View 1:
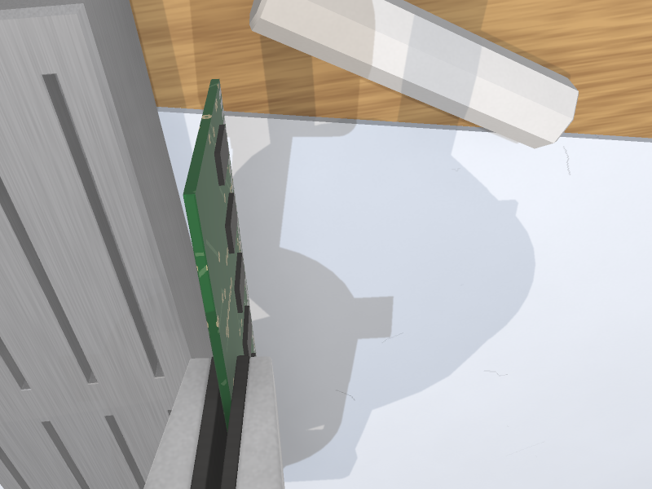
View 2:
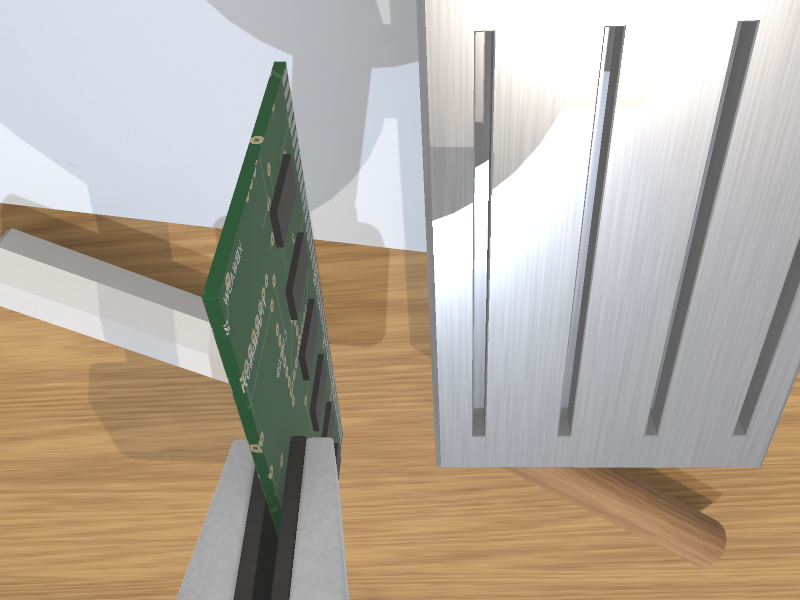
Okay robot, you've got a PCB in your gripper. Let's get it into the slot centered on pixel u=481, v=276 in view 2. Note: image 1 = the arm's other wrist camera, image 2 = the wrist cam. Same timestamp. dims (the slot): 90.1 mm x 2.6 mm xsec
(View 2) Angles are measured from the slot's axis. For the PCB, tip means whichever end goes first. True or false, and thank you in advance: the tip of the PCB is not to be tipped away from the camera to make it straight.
False
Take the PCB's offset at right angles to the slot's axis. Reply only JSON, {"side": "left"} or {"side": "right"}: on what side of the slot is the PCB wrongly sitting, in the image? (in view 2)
{"side": "left"}
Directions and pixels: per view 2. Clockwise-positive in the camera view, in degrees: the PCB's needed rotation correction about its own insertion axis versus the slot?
-2°
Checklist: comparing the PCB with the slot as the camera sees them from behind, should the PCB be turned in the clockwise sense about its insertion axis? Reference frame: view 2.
No
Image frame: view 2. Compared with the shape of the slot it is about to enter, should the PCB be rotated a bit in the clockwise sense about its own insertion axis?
No
